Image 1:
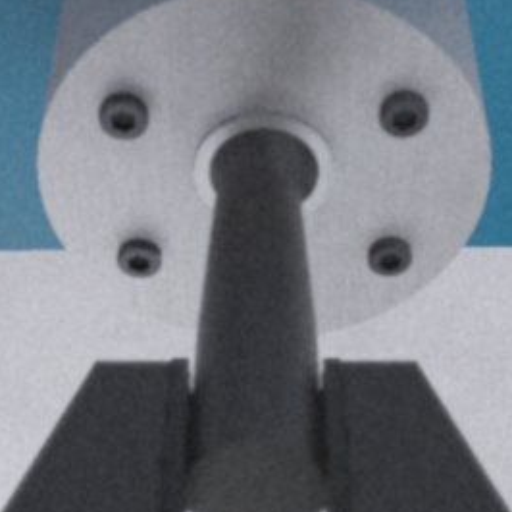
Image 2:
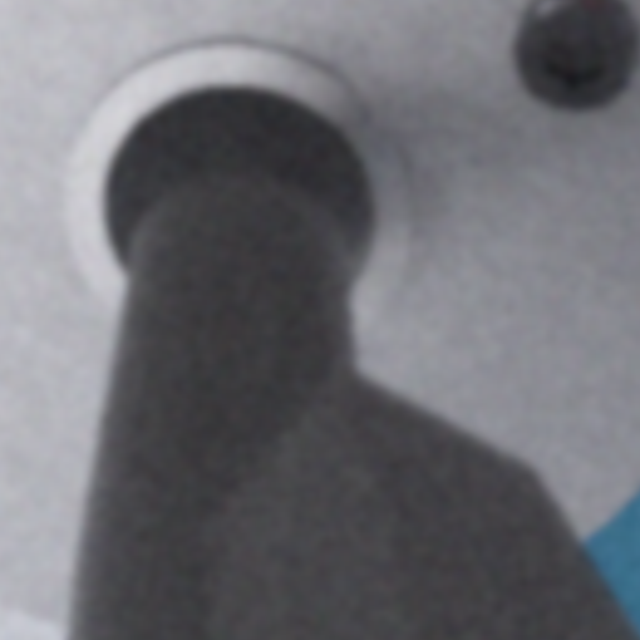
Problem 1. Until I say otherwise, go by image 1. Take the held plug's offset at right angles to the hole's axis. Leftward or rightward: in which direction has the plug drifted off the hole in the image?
Leftward
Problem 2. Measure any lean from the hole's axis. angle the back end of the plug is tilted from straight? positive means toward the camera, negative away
+8°
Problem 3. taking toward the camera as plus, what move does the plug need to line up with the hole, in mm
-0.6 mm
